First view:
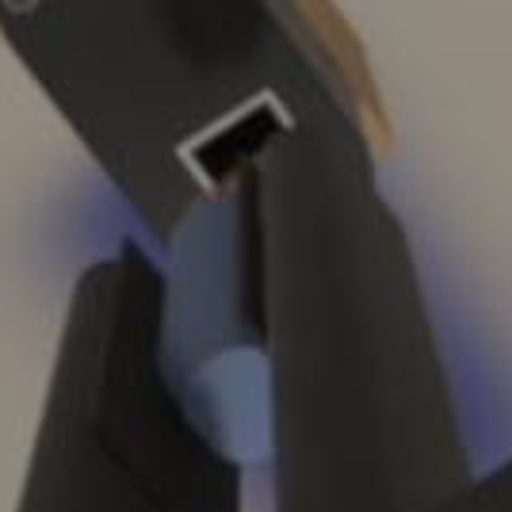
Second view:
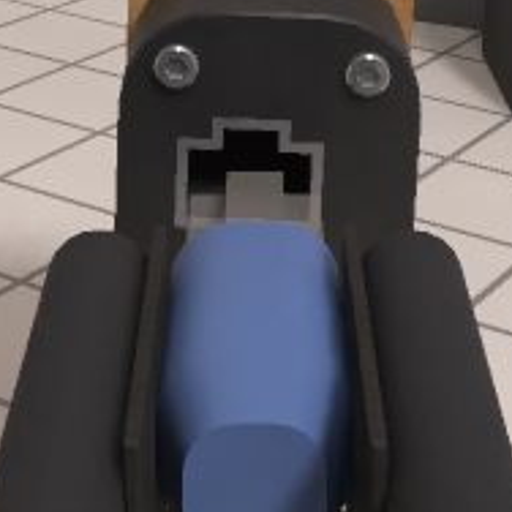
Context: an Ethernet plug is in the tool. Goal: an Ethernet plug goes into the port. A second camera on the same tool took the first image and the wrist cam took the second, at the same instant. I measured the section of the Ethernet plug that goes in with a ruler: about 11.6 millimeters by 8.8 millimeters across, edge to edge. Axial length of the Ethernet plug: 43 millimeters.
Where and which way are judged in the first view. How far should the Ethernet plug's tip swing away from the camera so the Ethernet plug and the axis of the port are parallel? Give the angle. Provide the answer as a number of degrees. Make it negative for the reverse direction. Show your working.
If it were straight, the Ethernet plug would be seen about 24° from end-on
It's seen about 24° from end-on
Its rear end leans 24 - 24 = 0°
Final answer: 0

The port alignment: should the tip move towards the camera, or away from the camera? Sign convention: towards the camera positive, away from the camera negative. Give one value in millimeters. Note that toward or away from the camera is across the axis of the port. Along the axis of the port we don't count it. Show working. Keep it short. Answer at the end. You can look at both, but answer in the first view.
The first view: tip at x=243, y=195, port at x=242, y=147
The second view: tip at x=255, y=228, port at x=248, y=185
Let g be the gap along the axis, d the offset away from the first view's camera, and s the offset to the right in the first view
s ≈ 0.0 mm
In the first view it looks 5.5 mm out along the axis: 0.37 g + 0.93 d = 5.5
In the second view it looks 3.9 mm out along the axis: 0.37 g - 0.75 d - 0.55 s = 3.9
Solving: g = 12.5 mm, d = 1.0 mm
Final answer: 1.0
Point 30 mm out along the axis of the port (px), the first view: x=243, y=256
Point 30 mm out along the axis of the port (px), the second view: x=247, y=326
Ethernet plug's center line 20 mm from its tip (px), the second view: x=255, y=331
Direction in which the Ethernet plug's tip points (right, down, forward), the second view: [0.00, -0.21, 0.98]
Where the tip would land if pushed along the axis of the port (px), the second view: x=255, y=177
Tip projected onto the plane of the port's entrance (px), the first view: x=243, y=154
